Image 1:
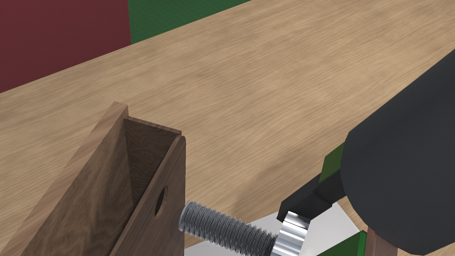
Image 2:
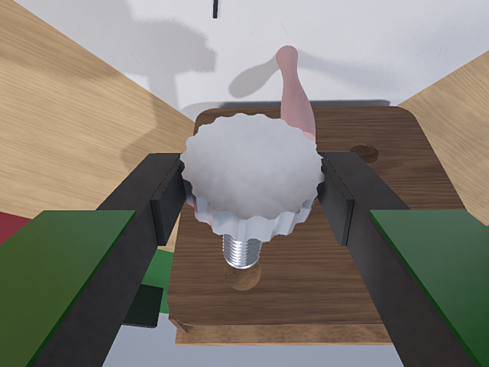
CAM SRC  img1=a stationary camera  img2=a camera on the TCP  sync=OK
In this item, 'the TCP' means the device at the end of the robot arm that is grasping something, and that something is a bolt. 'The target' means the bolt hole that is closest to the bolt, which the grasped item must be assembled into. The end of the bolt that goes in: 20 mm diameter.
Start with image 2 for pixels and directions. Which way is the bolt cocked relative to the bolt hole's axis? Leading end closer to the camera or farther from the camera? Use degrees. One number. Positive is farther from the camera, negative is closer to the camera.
0

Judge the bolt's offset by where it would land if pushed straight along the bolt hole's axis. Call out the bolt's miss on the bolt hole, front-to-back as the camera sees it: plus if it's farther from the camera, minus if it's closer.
+5.2 mm

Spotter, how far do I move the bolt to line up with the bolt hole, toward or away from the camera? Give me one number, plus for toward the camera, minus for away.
+5.2 mm

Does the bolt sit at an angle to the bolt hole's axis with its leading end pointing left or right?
left

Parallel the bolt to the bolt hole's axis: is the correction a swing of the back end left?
yes
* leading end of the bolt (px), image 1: (184, 214)
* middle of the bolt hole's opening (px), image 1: (161, 202)
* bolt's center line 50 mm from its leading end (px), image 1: (262, 246)
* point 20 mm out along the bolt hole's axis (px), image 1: (193, 212)
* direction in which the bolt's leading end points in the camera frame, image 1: [-0.92, -0.33, 0.22]
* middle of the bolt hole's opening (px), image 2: (242, 271)
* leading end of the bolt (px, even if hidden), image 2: (241, 251)
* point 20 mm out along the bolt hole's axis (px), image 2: (241, 256)
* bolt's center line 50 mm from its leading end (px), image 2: (248, 195)
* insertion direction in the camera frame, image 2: [0.01, 0.60, 0.80]
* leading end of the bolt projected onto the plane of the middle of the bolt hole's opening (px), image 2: (242, 262)
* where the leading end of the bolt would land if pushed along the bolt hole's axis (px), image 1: (161, 207)

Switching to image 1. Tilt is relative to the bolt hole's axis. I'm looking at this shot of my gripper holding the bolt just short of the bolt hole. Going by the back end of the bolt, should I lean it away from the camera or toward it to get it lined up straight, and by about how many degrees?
Away from the camera, 2°

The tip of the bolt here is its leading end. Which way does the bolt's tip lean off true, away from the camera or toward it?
Away
